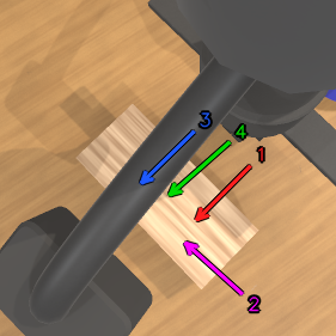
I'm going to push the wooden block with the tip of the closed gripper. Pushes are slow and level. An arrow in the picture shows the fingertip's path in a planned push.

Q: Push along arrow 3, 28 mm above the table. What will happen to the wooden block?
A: It slides, and turns counterclockwise by about 30° (seen from above).
